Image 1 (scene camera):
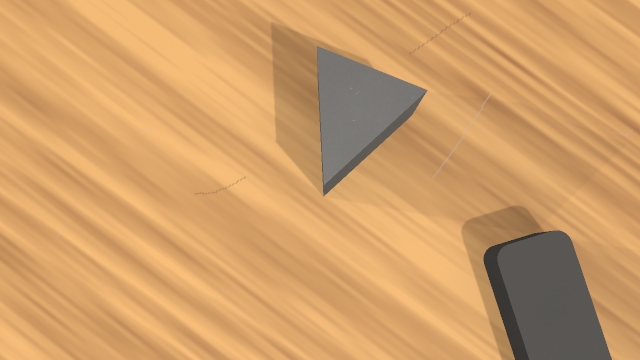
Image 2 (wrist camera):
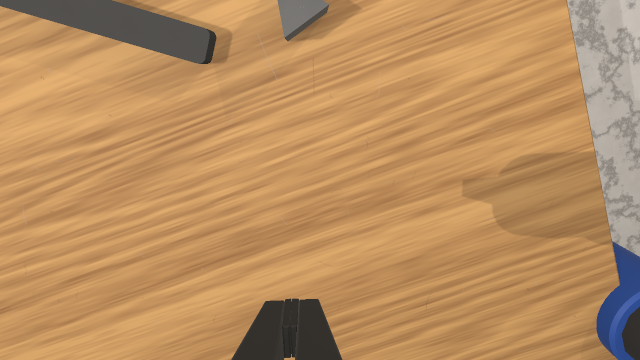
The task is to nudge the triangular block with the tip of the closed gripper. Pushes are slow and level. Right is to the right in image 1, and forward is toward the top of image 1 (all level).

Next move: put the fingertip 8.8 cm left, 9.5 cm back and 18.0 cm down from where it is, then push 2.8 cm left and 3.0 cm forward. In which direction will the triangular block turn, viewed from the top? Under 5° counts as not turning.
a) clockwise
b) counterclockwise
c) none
a

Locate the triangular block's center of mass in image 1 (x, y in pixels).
(353, 119)
